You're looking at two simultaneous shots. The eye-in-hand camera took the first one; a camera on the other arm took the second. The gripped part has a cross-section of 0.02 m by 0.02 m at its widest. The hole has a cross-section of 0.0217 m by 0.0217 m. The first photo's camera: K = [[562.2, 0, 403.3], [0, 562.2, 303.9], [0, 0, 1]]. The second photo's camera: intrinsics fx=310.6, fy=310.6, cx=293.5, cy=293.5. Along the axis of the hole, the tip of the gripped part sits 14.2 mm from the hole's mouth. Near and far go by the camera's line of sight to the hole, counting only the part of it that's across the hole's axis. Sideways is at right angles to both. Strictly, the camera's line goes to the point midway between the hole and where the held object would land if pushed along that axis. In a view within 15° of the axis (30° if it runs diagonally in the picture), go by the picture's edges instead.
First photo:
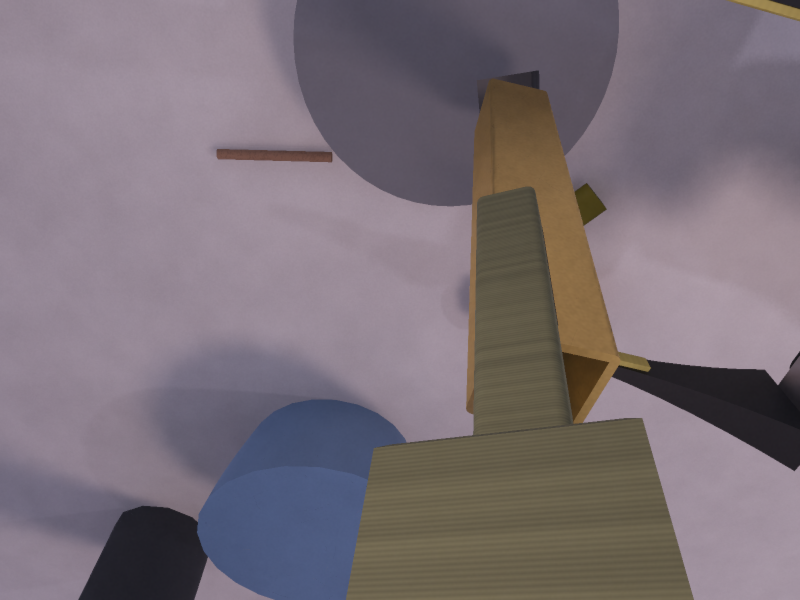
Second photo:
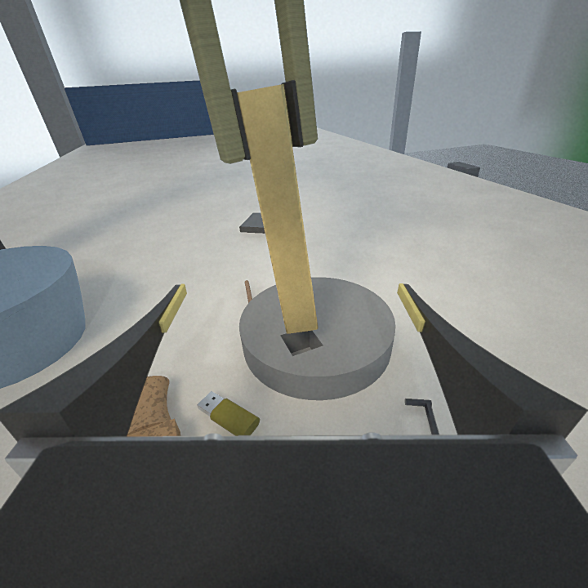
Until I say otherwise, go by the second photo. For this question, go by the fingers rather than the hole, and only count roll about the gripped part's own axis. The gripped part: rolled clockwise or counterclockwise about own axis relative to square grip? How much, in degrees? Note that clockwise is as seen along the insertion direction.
Clockwise, 29 degrees
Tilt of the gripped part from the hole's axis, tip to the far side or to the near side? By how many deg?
Near side, 3 degrees
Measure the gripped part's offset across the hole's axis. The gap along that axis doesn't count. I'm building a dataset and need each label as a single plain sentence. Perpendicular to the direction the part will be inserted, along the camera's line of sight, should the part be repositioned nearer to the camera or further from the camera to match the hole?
It should be repositioned nearer to the camera.
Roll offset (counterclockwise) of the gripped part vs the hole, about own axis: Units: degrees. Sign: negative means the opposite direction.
-21
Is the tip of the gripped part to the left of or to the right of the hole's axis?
Right
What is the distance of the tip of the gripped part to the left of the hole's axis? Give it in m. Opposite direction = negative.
-0.001
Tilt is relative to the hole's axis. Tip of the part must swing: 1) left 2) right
1
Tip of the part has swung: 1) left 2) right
2
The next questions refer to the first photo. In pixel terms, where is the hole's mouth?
(509, 106)
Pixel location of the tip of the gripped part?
(509, 114)
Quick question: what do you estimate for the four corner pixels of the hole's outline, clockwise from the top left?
(476, 80), (539, 70), (541, 132), (482, 140)
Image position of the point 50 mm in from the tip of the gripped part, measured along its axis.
(516, 180)
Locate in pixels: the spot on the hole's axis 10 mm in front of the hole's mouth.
(512, 114)
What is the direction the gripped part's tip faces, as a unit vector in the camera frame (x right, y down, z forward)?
[0.11, -0.62, 0.78]
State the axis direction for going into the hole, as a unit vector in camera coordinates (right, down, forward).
[0.04, -0.55, 0.83]
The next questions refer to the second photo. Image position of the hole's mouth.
(301, 340)
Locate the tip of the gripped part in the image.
(301, 322)
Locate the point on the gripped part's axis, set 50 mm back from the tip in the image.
(288, 250)
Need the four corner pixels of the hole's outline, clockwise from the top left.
(280, 335), (309, 326), (323, 345), (292, 356)
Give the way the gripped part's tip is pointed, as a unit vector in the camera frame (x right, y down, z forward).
[0.15, 0.84, 0.52]
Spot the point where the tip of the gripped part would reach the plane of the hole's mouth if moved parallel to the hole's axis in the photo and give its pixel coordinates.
(302, 338)
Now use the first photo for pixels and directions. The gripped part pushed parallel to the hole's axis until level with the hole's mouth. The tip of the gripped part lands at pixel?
(505, 103)
